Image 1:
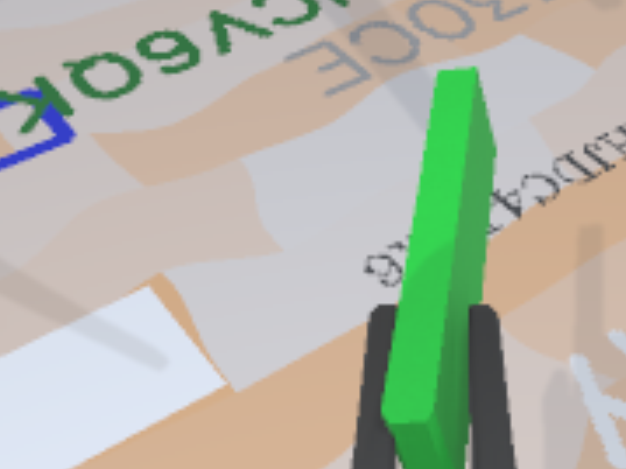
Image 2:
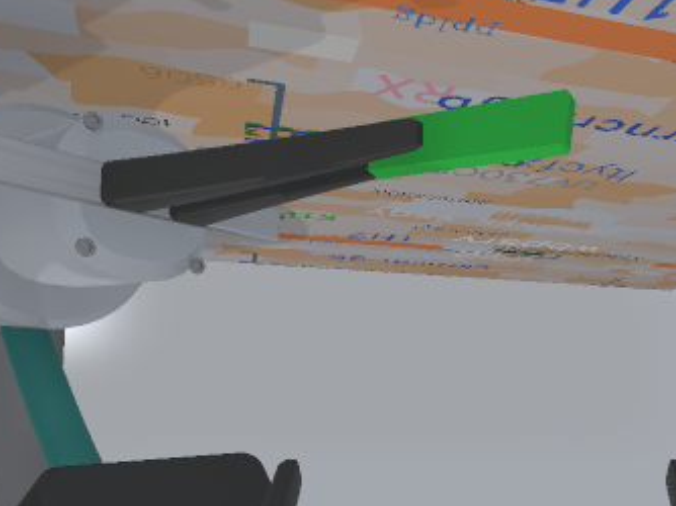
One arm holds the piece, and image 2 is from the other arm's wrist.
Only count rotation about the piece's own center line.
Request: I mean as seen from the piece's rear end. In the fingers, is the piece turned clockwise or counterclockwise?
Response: counterclockwise
